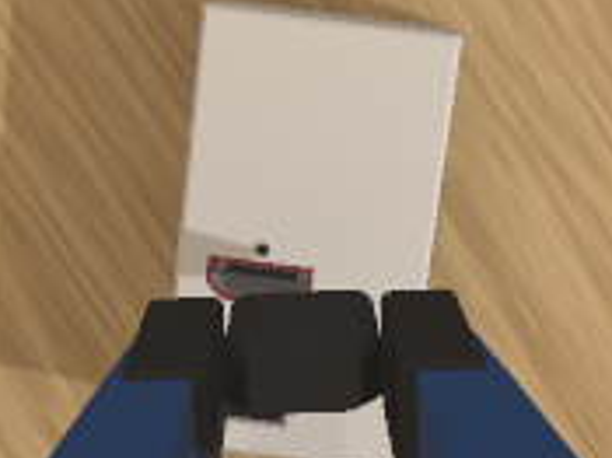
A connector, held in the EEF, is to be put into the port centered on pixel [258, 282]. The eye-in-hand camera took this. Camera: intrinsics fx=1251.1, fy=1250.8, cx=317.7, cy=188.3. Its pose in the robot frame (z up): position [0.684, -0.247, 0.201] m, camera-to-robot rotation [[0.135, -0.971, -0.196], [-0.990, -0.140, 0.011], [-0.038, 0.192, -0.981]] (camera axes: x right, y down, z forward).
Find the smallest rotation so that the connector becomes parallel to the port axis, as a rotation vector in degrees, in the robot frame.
[-4, 0, 0]
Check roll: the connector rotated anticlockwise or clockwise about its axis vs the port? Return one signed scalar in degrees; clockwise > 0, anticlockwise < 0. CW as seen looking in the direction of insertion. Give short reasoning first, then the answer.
Across its tip, its midline runs from [253, 307] to [350, 304]
Matched to the port, that would run from [253, 300] to [350, 311]
So it's rolled about 9° anticlockwise
=> -9
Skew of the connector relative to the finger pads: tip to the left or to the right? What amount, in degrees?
0°
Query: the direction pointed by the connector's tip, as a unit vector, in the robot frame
[0.00, 0.06, -1.00]
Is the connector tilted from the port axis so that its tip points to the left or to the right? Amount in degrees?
4° left
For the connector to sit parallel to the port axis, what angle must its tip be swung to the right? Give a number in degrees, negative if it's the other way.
4
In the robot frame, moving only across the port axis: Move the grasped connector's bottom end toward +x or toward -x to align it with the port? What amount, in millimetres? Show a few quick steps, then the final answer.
Move to the right ≈ -7.0 mm, along [-0.11, -0.99, 0.00]
Move further from the camera ≈ 0.7 mm, along [-0.99, 0.11, 0.00]
x: -7.0 × -0.11 + 0.7 × -0.99 = 0.1 mm
=> 0.1 mm +x
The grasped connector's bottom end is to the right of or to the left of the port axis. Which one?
right
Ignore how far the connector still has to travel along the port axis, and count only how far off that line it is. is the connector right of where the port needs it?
yes
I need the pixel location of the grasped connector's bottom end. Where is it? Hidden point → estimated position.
[302, 305]
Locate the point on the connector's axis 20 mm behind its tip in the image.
[303, 351]
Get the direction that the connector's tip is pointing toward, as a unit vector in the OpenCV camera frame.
[-0.02, -0.20, 0.98]
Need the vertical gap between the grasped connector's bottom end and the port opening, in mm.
8.7
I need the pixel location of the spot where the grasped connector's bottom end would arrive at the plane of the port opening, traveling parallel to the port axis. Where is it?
[304, 289]
